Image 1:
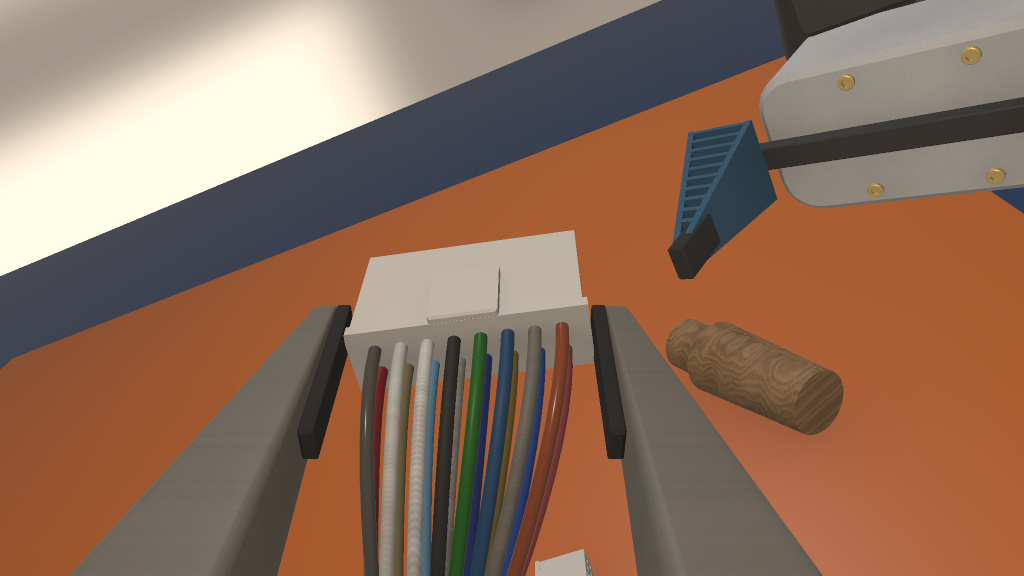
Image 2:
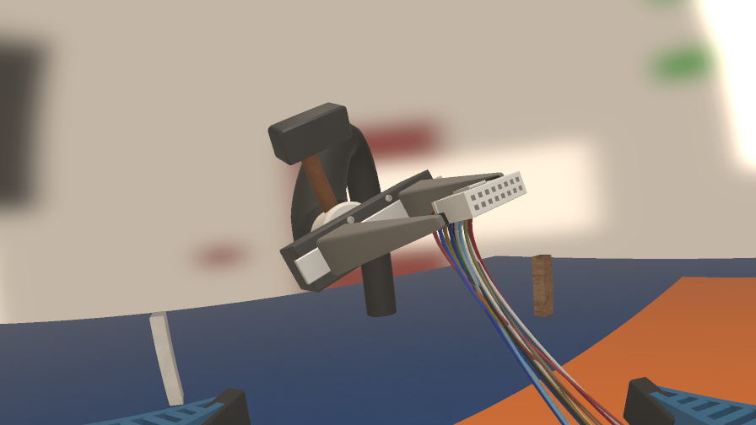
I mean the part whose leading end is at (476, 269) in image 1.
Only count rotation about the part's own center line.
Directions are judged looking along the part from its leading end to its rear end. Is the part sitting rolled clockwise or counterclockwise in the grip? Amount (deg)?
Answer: clockwise, 9°
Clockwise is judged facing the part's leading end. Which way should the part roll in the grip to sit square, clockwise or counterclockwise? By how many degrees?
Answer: counterclockwise, 9°
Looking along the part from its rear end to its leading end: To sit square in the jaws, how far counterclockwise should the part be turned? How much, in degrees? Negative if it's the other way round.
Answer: -9
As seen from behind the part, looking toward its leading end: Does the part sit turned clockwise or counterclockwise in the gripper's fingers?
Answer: counterclockwise
